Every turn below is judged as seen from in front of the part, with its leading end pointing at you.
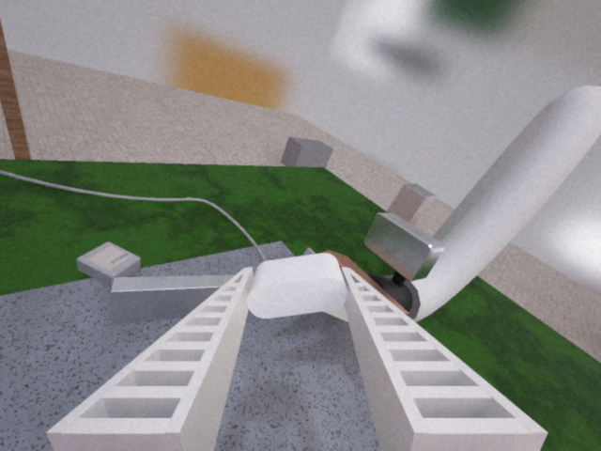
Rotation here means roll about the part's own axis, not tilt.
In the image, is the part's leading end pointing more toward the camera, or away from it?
Away

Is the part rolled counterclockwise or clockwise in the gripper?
Clockwise

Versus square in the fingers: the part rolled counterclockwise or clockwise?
Clockwise
